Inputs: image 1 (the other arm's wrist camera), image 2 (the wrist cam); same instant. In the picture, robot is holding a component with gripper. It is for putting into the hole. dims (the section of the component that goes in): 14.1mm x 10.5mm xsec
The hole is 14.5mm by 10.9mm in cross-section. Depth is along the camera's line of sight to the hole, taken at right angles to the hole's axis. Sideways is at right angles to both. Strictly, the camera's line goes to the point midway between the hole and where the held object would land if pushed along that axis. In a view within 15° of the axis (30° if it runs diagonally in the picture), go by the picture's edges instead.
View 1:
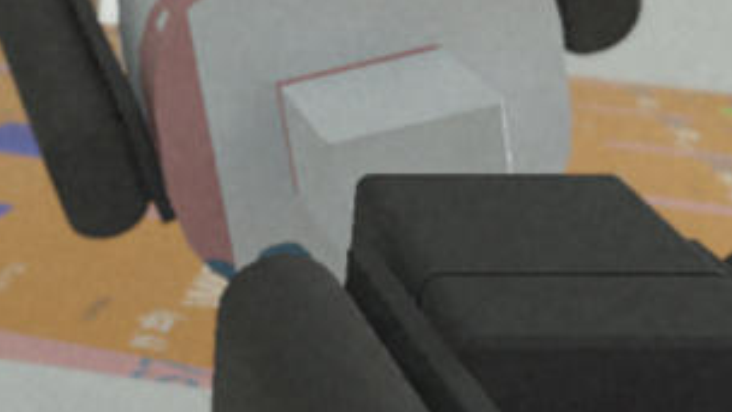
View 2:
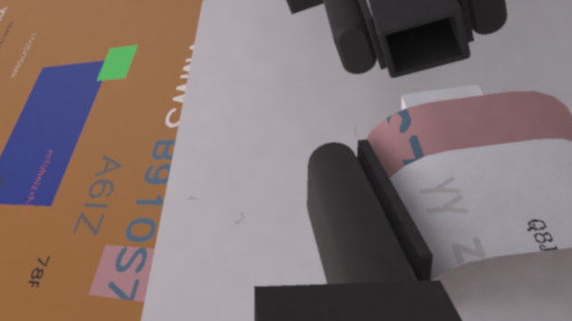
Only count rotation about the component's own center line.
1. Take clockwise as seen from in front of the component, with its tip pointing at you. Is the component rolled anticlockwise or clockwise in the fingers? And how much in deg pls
clockwise, 8 deg
